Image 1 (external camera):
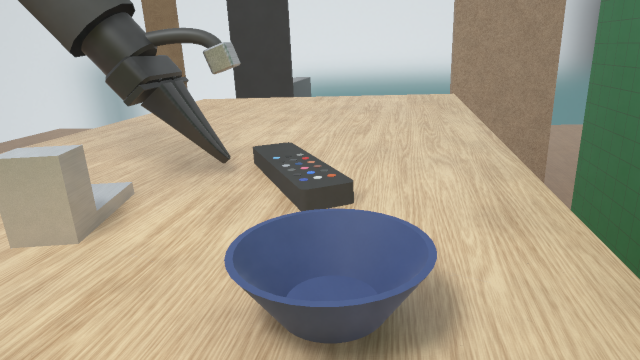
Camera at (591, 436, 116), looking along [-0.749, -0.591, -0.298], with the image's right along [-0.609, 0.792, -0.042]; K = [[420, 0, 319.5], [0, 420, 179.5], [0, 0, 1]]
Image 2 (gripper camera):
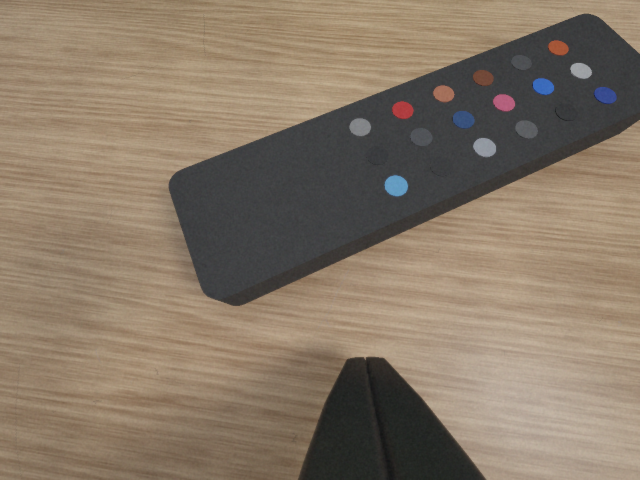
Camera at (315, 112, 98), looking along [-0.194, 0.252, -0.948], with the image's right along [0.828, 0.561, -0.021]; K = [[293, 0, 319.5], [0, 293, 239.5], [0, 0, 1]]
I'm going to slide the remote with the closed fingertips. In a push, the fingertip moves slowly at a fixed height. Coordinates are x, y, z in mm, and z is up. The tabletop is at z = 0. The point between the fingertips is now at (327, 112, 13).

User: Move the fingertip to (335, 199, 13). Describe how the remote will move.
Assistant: It slides, and turns counterclockwise by about 5° (seen from above).

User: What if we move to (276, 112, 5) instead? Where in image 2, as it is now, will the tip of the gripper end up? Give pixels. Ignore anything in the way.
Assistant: (227, 268)

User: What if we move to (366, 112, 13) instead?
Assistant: (503, 465)
